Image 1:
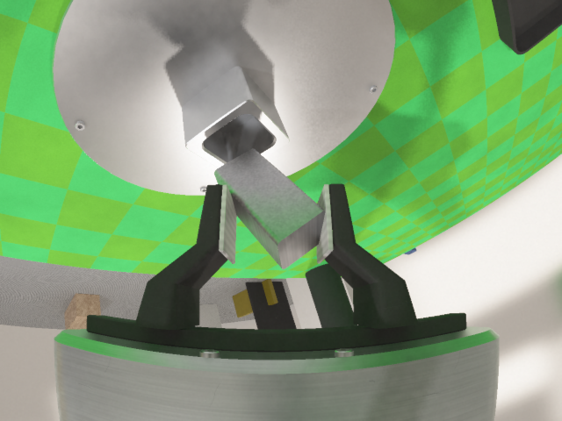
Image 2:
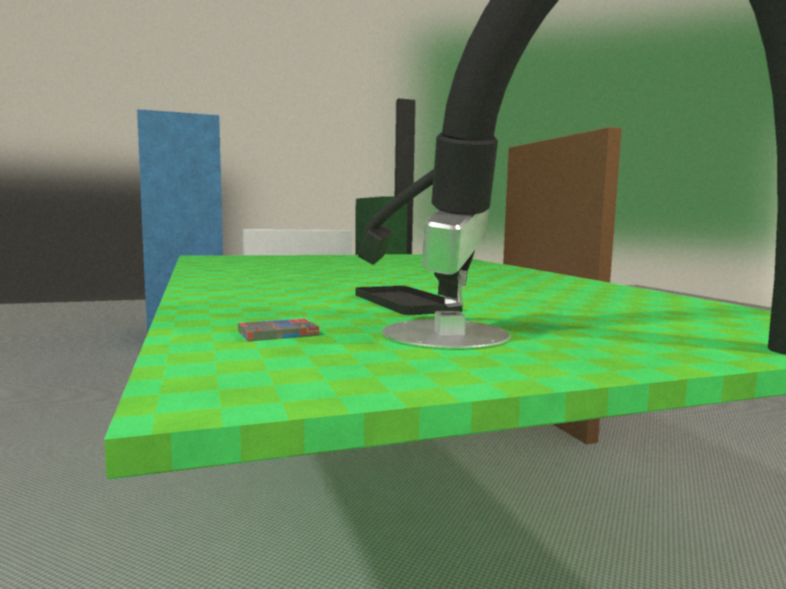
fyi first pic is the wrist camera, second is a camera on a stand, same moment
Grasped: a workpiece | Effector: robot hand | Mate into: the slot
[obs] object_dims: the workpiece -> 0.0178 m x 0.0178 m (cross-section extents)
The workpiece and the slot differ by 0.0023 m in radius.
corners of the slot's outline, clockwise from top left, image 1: [199, 145], [247, 112], [277, 141], [234, 168]
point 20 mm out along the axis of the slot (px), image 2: [450, 296]
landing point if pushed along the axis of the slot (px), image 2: [453, 314]

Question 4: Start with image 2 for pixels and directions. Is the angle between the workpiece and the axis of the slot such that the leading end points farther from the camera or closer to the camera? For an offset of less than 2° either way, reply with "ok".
closer

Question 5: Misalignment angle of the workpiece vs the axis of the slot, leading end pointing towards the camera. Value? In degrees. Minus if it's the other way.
23

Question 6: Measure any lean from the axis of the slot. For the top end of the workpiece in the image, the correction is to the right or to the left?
right

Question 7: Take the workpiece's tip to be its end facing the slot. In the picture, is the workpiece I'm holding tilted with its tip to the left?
No
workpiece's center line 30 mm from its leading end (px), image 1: [288, 226]
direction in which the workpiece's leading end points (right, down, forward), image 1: [-0.60, -0.61, 0.53]

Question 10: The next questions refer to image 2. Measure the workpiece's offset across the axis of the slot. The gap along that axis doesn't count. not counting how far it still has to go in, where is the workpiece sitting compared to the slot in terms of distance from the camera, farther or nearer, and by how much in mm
nearer, 4.5 mm

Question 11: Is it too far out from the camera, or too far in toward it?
Too far in toward the camera, 4.5 mm.
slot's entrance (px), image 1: [240, 143]
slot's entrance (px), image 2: [450, 313]
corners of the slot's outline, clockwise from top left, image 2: [439, 312], [457, 311], [461, 315], [442, 315]
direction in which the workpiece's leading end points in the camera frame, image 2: [0.02, 0.96, -0.27]
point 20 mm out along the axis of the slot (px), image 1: [251, 184]
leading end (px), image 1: [239, 175]
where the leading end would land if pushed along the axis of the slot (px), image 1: [233, 153]
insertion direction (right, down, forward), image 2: [-0.02, 0.99, 0.14]

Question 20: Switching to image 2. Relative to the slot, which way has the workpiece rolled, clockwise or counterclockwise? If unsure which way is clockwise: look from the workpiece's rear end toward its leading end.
clockwise
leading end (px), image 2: [453, 304]
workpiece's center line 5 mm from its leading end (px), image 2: [453, 300]
